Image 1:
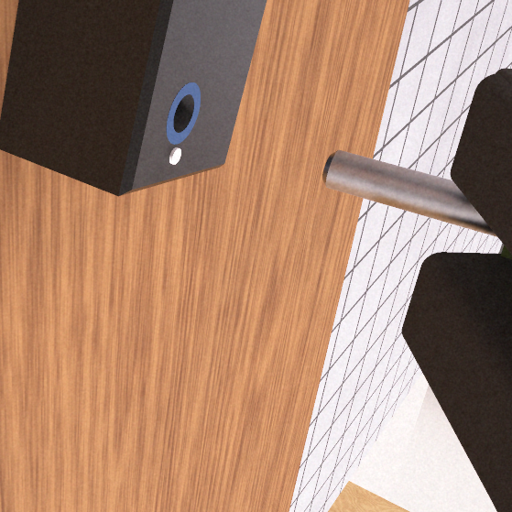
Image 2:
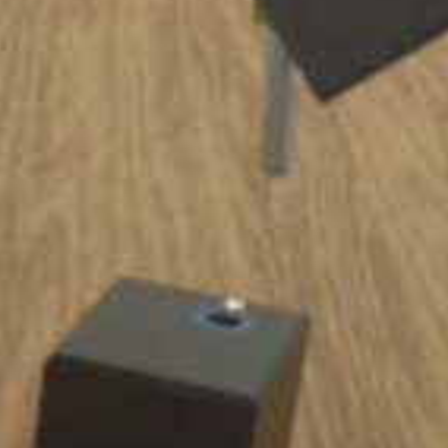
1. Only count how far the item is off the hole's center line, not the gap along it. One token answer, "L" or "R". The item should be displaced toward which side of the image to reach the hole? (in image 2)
L
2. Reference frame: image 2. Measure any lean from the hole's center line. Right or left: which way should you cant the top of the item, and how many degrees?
Right, 6 degrees
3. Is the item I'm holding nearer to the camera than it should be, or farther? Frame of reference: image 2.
It's nearer than it should be.
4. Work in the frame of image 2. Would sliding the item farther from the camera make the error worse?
No
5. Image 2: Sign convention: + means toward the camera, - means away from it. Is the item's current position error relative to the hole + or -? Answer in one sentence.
The error is +.
